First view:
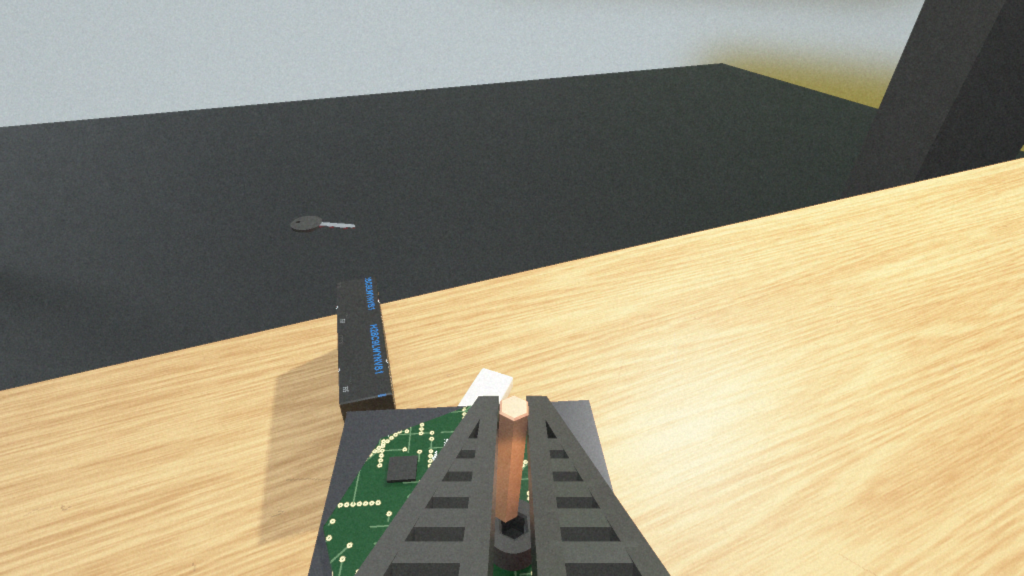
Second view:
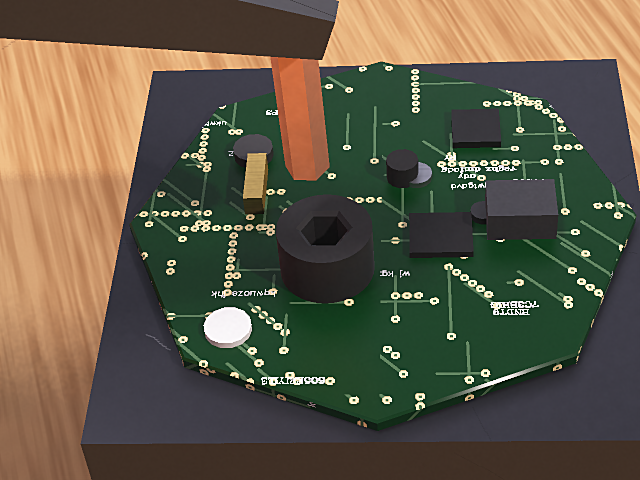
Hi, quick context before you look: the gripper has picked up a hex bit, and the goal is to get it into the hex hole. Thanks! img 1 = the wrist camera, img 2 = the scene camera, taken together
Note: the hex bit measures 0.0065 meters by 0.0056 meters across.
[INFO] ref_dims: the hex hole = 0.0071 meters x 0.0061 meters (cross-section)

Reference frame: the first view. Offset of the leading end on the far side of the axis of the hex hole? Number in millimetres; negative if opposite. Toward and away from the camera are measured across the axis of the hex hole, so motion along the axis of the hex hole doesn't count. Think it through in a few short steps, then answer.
The first view: leading end at (505, 510), hex hole at (513, 524)
The second view: leading end at (307, 168), hex hole at (324, 227)
Let g be the gap along the axis, d the offset away from the first view's camera, and s the offset to the right in the first view
s ≈ -2.1 mm
In the first view it looks 3.1 mm out along the axis: 0.49 g + 0.87 d + 0.01 s = 3.1
In the second view it looks 8.9 mm out along the axis: 0.71 g - 0.14 d - 0.69 s = 8.9
Solving: g = 10.1 mm, d = -2.1 mm
=> -2.1
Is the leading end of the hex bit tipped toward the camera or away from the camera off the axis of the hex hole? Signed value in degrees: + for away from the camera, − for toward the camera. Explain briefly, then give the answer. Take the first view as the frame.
Leading end at (505, 510)
30 mm back along its center line: (512, 431)
If it were straight, that would be at (506, 429)
The difference has a component of 1.5 px toward the camera
At about 3.95 px/mm, that's 1.5 / 3.95 = 0.4 mm
Its upper end leans asin(0.4 / 30) = 1° that way, so its leading end points away from the camera
=> 1
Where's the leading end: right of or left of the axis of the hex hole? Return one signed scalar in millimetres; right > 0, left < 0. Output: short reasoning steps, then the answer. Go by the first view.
Leading end at (505, 510), hex hole at (513, 524)
Gap along the axis ≈ 10.1 mm
Pushed straight in, it lands at (505, 532)
Its miss has a component of 8.2 px left
Scale that way ≈ 3.93 px/mm
Offset = 8.2 / 3.93 = 2.1 mm
=> -2.1
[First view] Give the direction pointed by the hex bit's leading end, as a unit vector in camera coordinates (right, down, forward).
[-0.05, 0.81, 0.59]
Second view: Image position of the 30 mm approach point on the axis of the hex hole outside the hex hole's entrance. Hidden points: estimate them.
(310, 70)
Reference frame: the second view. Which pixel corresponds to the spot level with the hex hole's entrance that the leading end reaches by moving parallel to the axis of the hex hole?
(312, 217)
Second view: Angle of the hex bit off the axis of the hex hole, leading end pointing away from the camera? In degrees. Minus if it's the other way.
2
